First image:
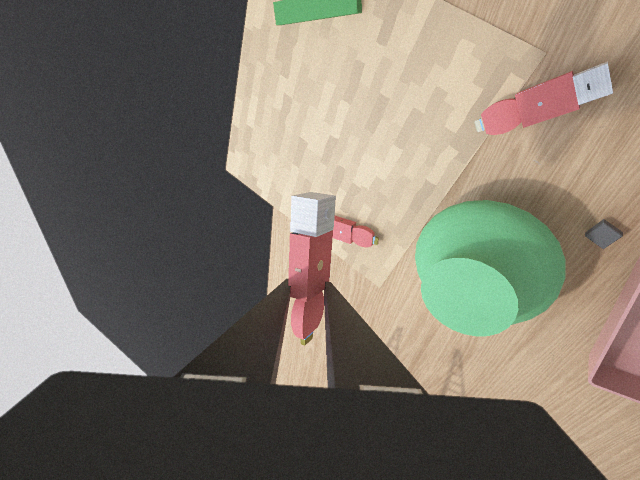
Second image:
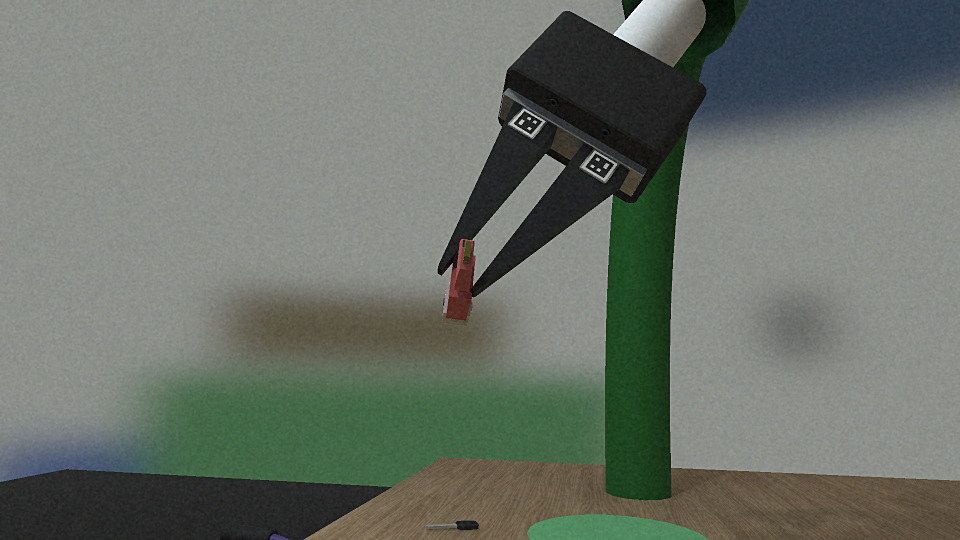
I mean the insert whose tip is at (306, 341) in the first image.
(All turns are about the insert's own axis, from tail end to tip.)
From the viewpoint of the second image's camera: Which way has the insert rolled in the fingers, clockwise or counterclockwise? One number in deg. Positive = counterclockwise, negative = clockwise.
+30
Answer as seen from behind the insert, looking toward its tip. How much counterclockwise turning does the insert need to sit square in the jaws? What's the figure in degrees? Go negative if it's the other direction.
+30
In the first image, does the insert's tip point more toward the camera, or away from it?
Away
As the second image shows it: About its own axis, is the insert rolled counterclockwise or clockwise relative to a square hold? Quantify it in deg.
30° counterclockwise
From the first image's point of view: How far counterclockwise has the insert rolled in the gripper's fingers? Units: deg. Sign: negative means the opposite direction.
-30
